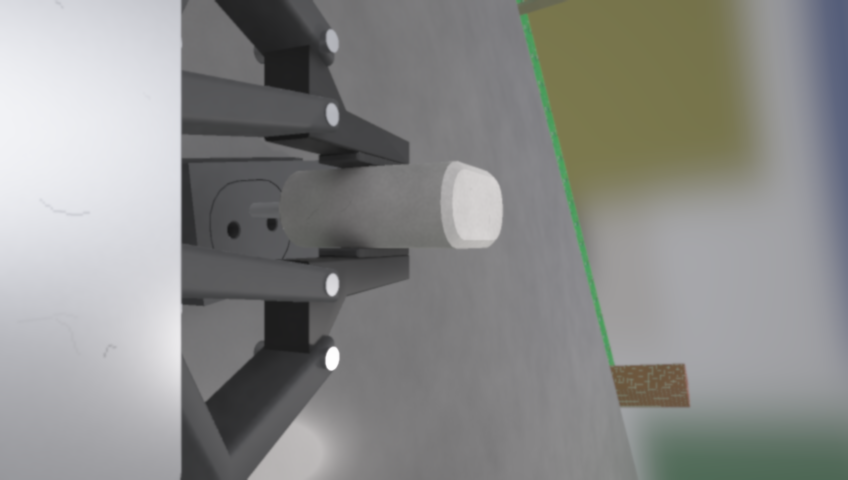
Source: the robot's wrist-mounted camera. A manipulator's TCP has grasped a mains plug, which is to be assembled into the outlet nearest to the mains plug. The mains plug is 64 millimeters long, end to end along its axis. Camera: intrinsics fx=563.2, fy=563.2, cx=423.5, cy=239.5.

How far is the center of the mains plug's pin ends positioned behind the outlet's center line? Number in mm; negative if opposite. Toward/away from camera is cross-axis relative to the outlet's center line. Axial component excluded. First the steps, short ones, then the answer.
Tip at [276, 212], outlet at [254, 226]
Gap along the axis ≈ 23.1 mm
Pushed straight in, it lands at [217, 213]
Its miss has a component of 36.1 px toward the viewer
Scale that way ≈ 2.21 px/mm
Offset = 36.1 / 2.21 = 16.3 mm
=> -16.3

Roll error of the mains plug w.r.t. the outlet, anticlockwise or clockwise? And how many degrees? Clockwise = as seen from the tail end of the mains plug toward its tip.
clockwise, 8°

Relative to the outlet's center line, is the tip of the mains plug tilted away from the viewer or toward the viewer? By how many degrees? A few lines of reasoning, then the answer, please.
If it were straight, the mains plug would be seen about 50° from end-on
It's seen about 50° from end-on
Its tail end leans 50 - 50 = 0°
=> 0°
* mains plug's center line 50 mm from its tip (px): [429, 208]
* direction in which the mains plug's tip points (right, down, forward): [-0.91, 0.00, 0.43]
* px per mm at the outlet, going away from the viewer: 2.0
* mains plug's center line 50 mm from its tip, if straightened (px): [429, 208]
